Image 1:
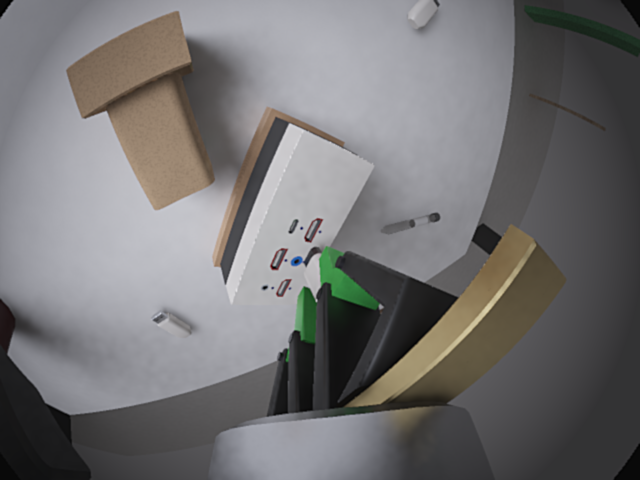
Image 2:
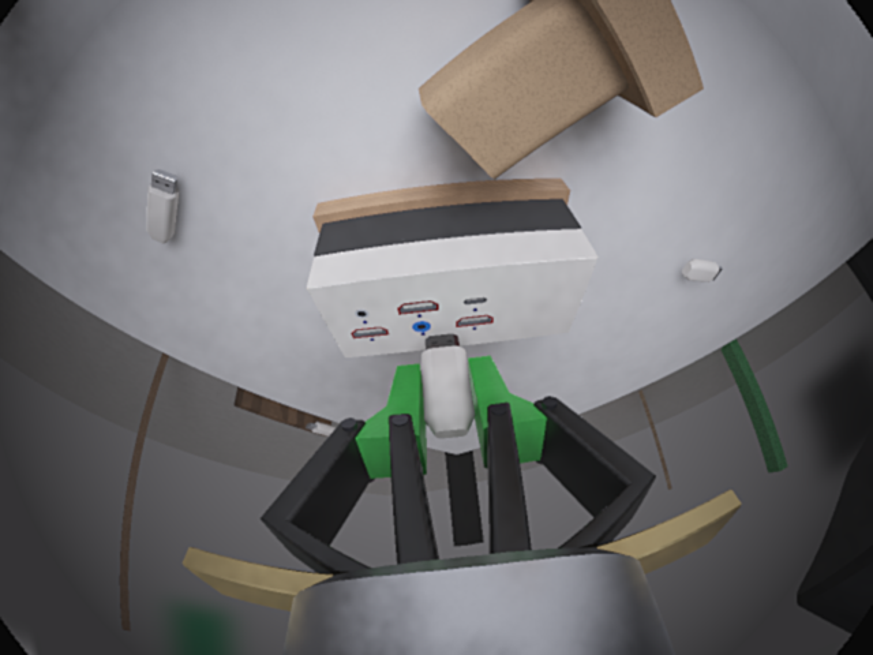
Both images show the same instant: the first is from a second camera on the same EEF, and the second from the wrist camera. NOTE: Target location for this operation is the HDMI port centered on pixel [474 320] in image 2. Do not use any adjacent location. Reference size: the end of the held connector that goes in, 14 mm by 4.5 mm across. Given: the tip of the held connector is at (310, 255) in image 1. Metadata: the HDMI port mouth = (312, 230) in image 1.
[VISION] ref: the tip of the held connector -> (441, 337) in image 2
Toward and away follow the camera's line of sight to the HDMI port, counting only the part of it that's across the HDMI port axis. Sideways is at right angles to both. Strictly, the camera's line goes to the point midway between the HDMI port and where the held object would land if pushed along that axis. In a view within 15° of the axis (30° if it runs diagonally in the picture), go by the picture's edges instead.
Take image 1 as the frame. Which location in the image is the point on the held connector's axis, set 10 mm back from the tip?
(316, 266)

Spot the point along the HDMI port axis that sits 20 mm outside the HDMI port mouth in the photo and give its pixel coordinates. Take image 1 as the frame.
(330, 251)

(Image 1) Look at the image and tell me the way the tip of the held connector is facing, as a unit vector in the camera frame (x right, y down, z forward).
[-0.35, -0.54, 0.77]

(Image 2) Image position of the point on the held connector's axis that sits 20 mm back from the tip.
(445, 377)

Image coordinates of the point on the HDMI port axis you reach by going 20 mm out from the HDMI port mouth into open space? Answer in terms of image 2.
(482, 362)

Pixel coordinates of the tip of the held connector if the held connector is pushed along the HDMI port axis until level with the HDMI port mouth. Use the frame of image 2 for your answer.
(440, 330)

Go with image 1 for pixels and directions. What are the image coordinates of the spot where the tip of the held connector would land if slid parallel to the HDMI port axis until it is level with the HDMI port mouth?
(307, 251)

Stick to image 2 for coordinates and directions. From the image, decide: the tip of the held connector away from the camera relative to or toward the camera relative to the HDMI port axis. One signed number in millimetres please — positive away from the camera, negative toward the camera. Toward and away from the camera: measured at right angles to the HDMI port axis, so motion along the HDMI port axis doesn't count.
2.8

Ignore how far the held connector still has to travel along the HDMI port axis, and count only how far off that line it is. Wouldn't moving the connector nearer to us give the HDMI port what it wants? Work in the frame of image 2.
Yes

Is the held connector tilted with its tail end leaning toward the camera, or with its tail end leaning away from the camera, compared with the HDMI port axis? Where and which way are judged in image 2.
Toward
